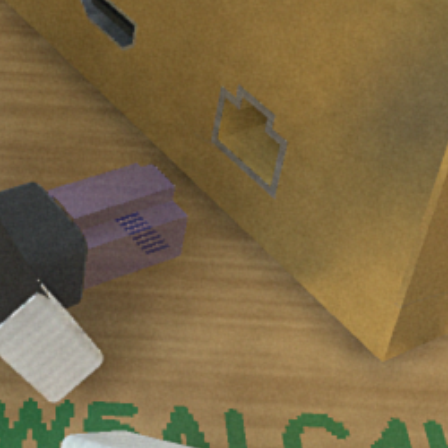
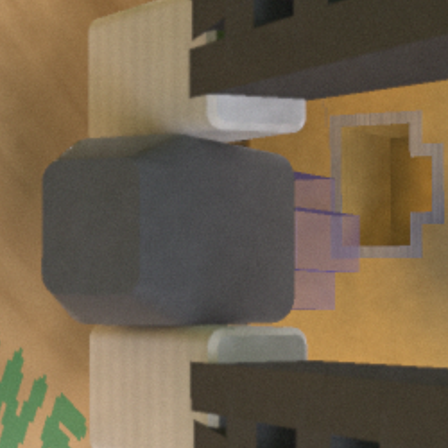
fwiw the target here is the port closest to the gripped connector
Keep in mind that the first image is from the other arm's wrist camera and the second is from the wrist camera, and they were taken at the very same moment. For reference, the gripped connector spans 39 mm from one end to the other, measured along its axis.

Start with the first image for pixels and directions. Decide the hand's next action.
Shift the gripped connector 5 mm up in the image and 4 mm away from the camera. Then push it straight in.
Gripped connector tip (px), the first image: (159, 208)
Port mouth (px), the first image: (247, 141)
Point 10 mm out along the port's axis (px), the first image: (188, 160)
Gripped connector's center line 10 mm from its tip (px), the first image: (92, 230)
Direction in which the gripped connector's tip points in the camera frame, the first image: [0.87, -0.28, 0.41]
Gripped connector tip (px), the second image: (301, 244)
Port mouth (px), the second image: (375, 185)
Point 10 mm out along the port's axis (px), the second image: (339, 180)
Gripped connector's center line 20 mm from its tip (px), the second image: (206, 236)
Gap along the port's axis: 19 mm
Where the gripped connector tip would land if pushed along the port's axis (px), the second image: (372, 248)
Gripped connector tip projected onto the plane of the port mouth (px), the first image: (276, 168)
